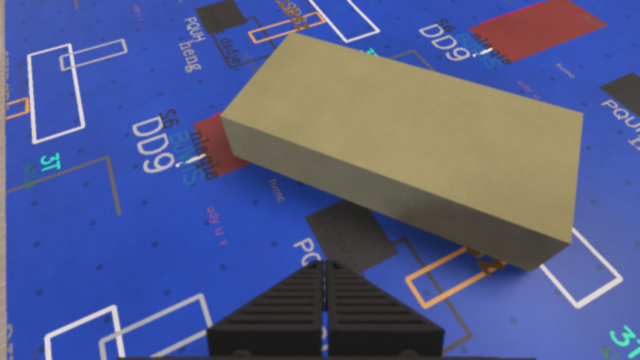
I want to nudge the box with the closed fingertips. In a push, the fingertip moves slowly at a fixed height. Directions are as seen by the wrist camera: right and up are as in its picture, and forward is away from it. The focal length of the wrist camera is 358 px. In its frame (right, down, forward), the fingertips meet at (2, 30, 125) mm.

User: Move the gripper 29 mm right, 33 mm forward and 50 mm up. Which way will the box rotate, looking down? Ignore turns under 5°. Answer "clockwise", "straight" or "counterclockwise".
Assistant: straight

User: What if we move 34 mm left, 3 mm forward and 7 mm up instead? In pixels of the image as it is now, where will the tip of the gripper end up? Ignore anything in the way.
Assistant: (230, 246)

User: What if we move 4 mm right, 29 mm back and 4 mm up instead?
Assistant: (340, 276)

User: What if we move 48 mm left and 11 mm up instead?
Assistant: (187, 236)

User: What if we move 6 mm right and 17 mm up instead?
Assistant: (341, 217)

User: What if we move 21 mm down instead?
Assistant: (324, 325)
